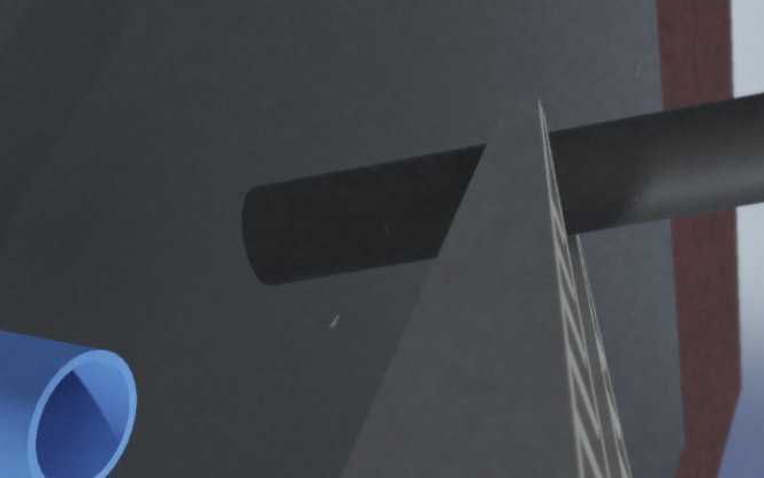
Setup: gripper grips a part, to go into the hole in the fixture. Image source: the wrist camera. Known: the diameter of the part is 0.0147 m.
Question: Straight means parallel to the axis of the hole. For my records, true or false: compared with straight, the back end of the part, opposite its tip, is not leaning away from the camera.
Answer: False

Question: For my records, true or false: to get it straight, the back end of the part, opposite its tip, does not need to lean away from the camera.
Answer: True

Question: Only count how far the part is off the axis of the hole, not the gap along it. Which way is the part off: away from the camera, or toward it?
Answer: away

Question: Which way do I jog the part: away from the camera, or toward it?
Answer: toward

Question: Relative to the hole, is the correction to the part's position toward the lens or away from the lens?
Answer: Toward the lens

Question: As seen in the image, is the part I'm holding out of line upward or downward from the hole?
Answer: upward

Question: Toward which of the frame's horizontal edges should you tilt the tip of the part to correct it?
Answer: Toward the top edge

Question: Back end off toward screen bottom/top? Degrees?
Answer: Toward screen top, 17.5°
